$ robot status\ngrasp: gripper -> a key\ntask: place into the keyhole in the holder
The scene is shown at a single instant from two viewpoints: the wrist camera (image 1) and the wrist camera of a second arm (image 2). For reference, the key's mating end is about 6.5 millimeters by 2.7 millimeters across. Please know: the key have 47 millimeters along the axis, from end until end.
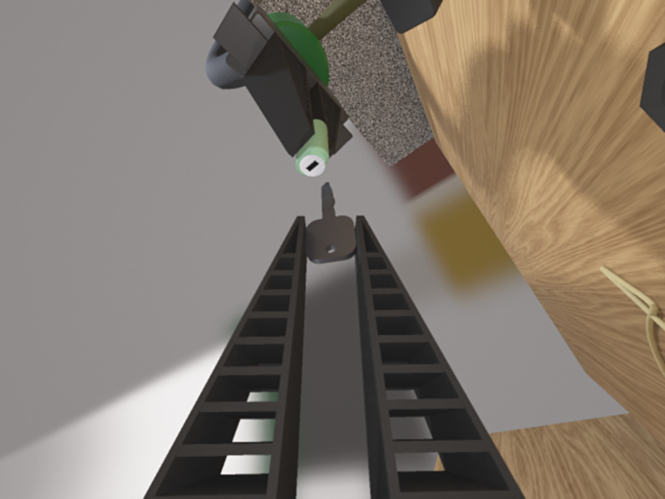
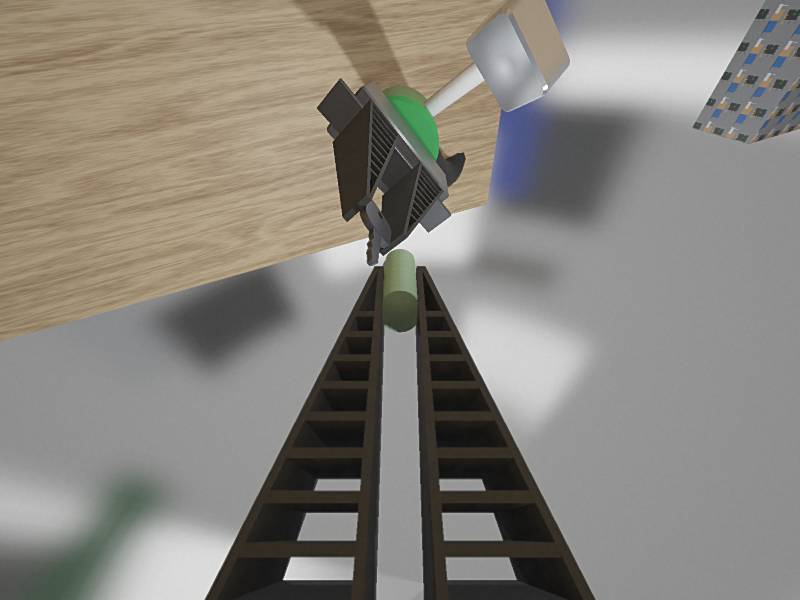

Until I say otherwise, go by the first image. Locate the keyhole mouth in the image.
(312, 166)
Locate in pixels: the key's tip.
(327, 184)
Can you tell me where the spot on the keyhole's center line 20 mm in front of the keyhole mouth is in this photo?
(312, 194)
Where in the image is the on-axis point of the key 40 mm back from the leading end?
(331, 246)
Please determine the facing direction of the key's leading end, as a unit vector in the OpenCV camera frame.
[-0.05, -0.82, 0.58]
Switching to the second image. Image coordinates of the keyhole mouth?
(398, 267)
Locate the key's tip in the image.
(370, 263)
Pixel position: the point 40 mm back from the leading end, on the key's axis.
(377, 218)
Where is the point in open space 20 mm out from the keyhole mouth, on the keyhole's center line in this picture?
(398, 242)
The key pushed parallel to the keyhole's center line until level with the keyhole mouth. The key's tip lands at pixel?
(369, 268)
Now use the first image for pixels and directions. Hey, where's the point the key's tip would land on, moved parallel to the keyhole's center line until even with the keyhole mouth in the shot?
(327, 179)
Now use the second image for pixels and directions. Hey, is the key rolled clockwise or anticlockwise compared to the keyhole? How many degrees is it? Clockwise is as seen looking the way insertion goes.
Clockwise, 30°
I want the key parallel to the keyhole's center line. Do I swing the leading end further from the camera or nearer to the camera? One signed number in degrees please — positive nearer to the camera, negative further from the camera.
0
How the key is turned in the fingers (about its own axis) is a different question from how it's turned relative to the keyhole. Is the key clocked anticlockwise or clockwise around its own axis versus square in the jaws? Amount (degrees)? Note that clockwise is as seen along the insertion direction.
Anticlockwise, 11°
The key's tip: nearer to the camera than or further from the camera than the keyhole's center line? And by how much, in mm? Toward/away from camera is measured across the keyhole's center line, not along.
Further, 1.3 mm
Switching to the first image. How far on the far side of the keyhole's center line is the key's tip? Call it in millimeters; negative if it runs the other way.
8.5
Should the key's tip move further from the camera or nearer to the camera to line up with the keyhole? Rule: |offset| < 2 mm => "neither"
Nearer
